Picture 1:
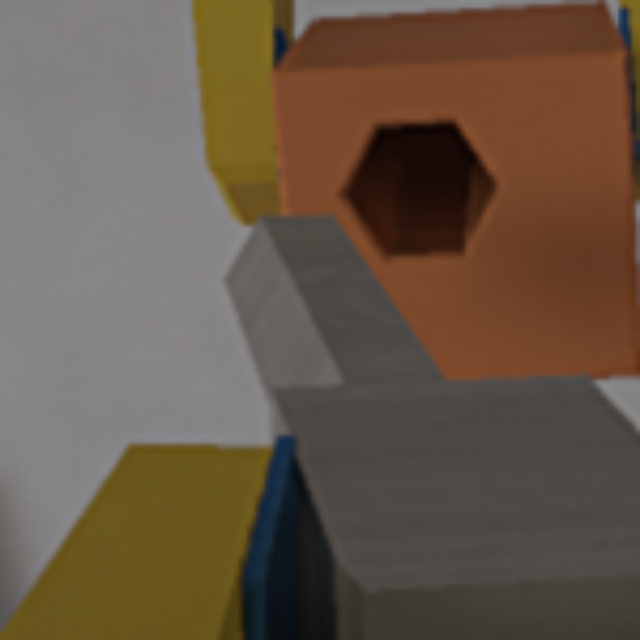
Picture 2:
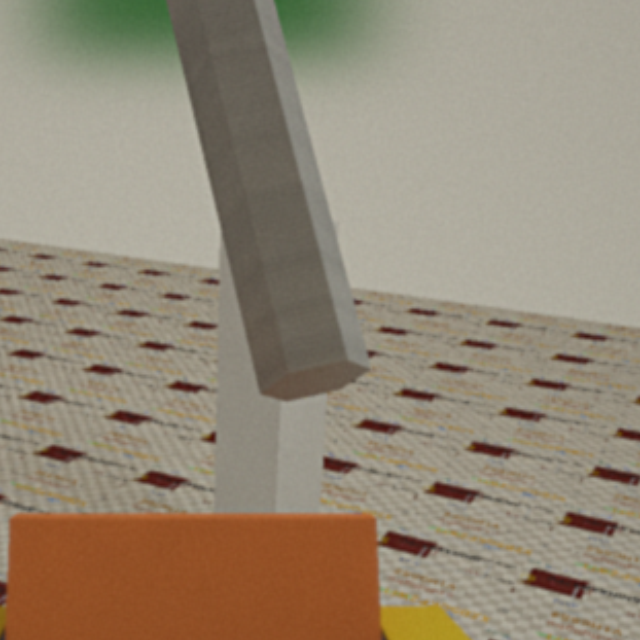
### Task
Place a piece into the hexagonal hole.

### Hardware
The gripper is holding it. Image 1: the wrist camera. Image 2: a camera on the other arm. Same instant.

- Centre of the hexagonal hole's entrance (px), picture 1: [421, 190]
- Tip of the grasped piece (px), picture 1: [296, 277]
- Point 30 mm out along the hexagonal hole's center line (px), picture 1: [405, 268]
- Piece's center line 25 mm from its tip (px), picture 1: [337, 354]
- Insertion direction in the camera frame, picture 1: [0.01, -0.20, 0.98]
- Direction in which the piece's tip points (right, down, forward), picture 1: [-0.19, -0.18, 0.97]
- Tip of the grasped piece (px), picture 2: [315, 381]
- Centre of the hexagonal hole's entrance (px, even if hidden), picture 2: [224, 534]
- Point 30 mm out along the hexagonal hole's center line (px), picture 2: [222, 246]
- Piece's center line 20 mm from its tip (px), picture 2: [272, 208]
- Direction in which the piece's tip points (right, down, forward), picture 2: [0.21, 0.95, -0.22]
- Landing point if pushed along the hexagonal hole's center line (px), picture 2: [320, 539]
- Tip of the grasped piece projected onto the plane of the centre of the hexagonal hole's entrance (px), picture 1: [314, 234]

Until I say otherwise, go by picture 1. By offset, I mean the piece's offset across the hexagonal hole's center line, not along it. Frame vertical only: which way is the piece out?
Toward the bottom

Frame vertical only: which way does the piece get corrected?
Toward the top

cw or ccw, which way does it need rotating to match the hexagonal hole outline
ccw

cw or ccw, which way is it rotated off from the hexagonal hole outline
cw

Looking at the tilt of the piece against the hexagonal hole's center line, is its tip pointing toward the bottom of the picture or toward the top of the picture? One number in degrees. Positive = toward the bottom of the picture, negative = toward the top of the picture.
1

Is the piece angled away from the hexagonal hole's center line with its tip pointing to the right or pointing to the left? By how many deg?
Left, 12°

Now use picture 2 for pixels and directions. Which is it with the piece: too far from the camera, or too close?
Too far from the camera, 4 mm.
